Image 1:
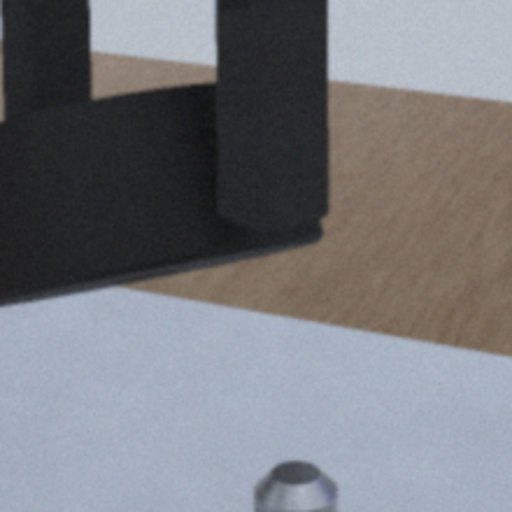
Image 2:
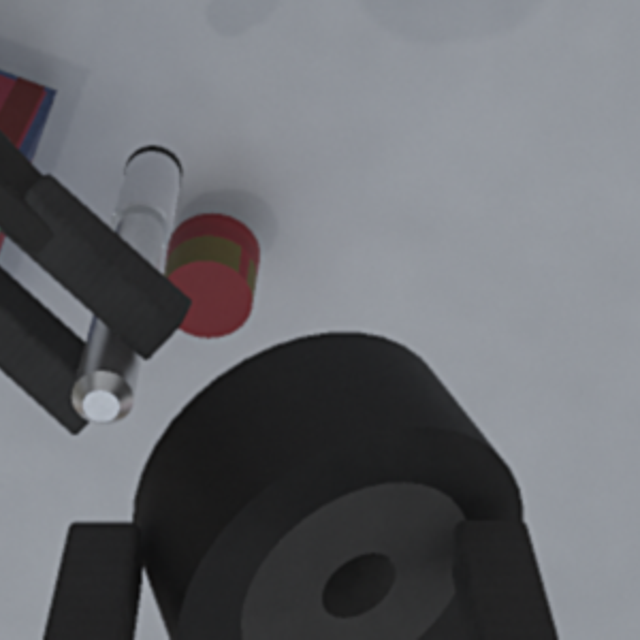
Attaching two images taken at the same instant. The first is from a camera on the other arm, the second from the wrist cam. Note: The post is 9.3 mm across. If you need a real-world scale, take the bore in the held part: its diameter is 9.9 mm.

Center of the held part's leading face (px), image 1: x=144, y=276
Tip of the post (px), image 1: x=295, y=472
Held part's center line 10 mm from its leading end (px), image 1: x=131, y=197
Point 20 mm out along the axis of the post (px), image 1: x=294, y=296
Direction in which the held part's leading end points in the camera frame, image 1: [0.19, 0.95, -0.25]
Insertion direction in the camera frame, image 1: [0.01, 0.99, 0.10]
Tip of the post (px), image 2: x=101, y=406
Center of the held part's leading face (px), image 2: x=295, y=473
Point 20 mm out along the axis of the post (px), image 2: x=79, y=501
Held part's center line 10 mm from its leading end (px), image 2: x=326, y=528
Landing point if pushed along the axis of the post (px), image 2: x=294, y=405
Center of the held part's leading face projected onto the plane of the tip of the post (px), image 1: x=146, y=388
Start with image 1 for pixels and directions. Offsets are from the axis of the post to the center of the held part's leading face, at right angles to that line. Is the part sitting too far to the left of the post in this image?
Yes
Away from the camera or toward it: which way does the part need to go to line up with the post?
toward
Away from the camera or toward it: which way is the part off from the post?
away
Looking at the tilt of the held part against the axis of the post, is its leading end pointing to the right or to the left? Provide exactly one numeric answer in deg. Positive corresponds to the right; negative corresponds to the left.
9
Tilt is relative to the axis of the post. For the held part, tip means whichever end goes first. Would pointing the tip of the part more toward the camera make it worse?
Yes
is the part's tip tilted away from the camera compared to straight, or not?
no
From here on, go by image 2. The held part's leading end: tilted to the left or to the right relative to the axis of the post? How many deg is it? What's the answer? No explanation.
23° left
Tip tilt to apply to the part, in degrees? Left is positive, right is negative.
-23°
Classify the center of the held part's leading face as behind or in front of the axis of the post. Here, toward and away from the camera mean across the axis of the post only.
In front
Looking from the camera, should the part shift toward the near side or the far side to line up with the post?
Far side
